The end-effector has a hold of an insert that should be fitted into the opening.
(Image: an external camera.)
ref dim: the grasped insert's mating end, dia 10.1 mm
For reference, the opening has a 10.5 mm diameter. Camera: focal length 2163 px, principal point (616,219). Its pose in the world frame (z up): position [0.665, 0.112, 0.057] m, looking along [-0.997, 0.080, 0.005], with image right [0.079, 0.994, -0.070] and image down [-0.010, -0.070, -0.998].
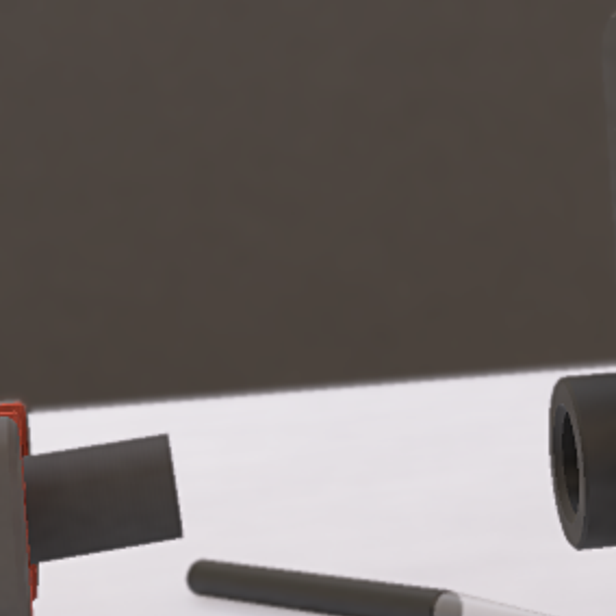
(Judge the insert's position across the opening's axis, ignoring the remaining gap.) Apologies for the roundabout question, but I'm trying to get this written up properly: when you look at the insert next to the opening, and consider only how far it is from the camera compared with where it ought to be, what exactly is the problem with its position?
It's too close to the camera
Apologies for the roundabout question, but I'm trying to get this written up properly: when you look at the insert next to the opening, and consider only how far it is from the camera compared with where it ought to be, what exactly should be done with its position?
Move it farther from the camera
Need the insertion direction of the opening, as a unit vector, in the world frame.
[-0.15, 0.99, 0.00]
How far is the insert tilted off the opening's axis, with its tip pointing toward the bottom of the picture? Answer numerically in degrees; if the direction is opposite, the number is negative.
-4
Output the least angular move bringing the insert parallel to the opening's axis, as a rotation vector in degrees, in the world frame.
[-4, -1, 0]
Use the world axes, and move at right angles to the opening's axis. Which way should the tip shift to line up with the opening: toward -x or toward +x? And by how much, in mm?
2.6 mm -x
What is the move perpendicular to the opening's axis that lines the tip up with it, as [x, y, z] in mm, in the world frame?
[-2.6, -0.4, -1.7]
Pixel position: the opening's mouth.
(565,463)
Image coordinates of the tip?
(176,485)
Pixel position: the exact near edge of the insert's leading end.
(176,485)
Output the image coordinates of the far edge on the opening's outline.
(555,464)
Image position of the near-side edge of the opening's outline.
(576,462)
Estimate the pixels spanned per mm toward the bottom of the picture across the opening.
10.1
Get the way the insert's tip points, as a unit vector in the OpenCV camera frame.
[0.96, -0.14, 0.22]
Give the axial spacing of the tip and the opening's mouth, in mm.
38.2
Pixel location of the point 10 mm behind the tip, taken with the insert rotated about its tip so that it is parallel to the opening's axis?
(67,495)
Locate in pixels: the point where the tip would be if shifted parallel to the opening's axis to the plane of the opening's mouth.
(570,448)
